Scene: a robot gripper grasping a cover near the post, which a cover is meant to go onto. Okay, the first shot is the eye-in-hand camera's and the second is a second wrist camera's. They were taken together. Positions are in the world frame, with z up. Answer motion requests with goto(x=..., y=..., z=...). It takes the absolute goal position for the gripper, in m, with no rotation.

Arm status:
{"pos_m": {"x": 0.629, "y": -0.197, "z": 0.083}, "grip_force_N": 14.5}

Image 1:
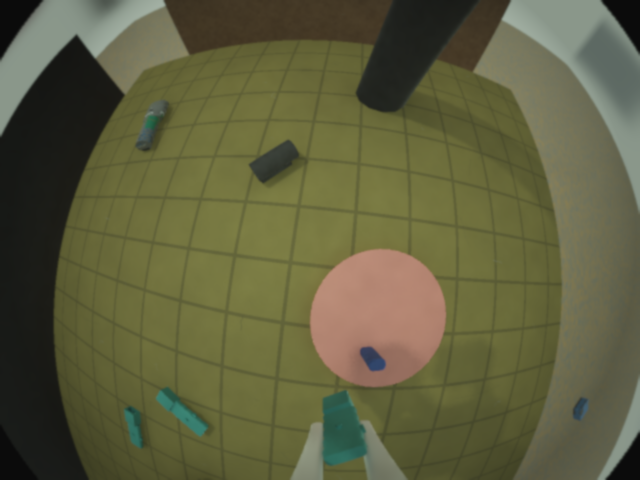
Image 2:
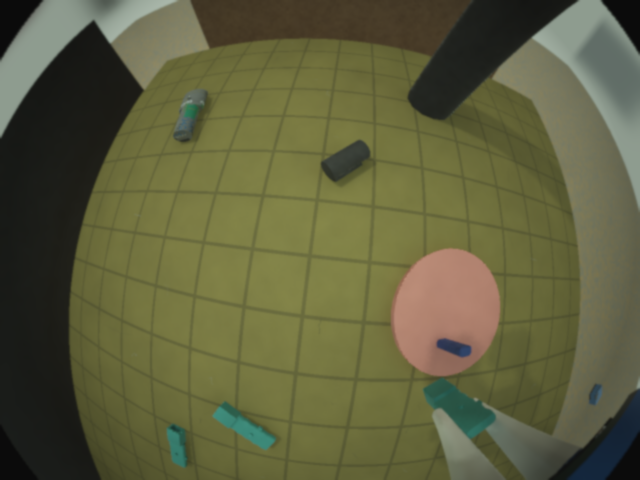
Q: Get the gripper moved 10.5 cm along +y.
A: goto(x=0.629, y=-0.092, z=0.083)
